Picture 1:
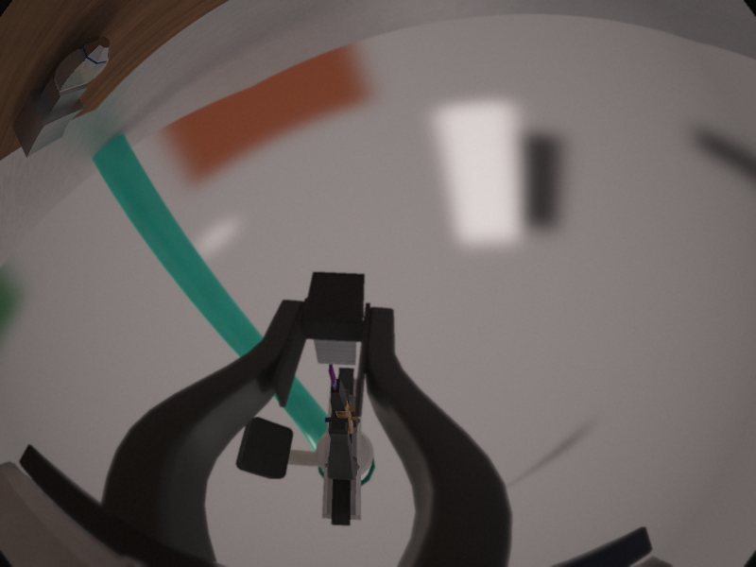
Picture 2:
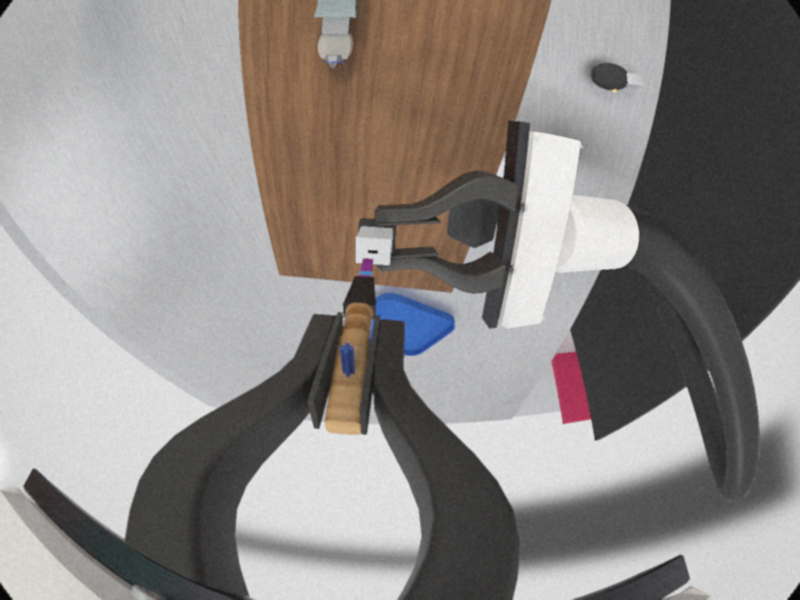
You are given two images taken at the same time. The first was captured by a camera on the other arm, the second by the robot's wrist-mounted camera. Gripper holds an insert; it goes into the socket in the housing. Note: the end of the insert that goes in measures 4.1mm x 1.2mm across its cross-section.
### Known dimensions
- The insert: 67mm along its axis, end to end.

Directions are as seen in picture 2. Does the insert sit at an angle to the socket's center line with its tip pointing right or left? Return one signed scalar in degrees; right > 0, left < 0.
-4

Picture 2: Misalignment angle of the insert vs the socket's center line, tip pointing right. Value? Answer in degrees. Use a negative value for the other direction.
-4

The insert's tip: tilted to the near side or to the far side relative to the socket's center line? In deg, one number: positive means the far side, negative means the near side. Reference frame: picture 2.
-4

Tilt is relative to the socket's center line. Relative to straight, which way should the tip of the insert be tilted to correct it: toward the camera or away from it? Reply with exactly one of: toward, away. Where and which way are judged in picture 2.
away

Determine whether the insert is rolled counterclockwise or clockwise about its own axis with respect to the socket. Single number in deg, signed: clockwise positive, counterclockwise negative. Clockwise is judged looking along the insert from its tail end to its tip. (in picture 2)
0

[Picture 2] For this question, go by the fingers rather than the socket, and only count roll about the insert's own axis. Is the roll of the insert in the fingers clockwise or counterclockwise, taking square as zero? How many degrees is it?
0°

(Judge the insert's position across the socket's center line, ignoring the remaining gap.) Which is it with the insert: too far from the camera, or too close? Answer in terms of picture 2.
Too close to the camera, 3.4 mm.
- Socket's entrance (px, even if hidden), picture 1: [338, 345]
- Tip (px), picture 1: [330, 367]
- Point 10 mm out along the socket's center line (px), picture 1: [339, 360]
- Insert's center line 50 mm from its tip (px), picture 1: [344, 417]
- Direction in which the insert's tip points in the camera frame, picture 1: [-0.01, -0.74, -0.67]
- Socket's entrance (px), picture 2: [372, 251]
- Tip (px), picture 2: [368, 259]
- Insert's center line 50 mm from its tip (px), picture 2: [351, 364]
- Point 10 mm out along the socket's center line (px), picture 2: [369, 261]
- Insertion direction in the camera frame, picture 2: [0.03, -0.53, 0.85]
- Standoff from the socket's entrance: 15.6 mm
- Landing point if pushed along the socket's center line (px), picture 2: [372, 244]
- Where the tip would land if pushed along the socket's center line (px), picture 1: [327, 344]
